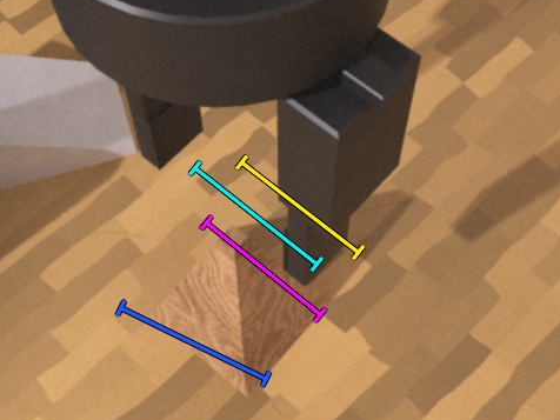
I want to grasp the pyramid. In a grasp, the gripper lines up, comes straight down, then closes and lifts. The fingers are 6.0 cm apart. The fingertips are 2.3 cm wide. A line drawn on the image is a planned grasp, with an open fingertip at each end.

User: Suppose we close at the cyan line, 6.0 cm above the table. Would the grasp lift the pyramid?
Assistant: Yes
